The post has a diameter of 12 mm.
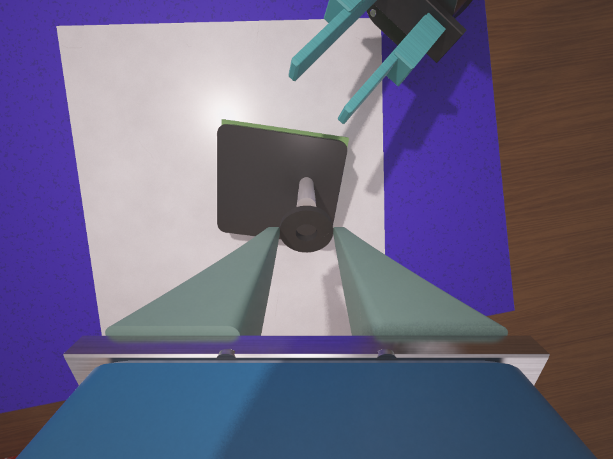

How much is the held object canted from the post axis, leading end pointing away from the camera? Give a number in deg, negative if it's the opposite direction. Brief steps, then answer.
If it were straight, the held object would be seen about 22° from end-on
It's seen about 37° from end-on
Its tail end leans 37 - 22 = 15° away from the camera, so its leading end points towards the camera
Answer: -15
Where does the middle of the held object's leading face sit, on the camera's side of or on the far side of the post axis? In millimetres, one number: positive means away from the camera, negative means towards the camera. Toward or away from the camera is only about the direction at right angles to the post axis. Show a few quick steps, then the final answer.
Leading end at x=306, y=227, post at x=306, y=207
Gap along the axis ≈ 8.2 mm
Pushed straight on, it lands at x=306, y=222
Its miss has a component of 15.1 px away from the camera
Scale that way ≈ 1.53 px/mm
Offset = 15.1 / 1.53 = 9.9 mm
Answer: 9.9
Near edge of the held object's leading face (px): x=306, y=205
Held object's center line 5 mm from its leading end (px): x=306, y=232
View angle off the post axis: 18°
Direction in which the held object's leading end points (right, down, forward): [-0.01, -0.61, 0.79]
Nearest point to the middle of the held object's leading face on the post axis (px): x=306, y=211
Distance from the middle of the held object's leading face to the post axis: 9.9 mm
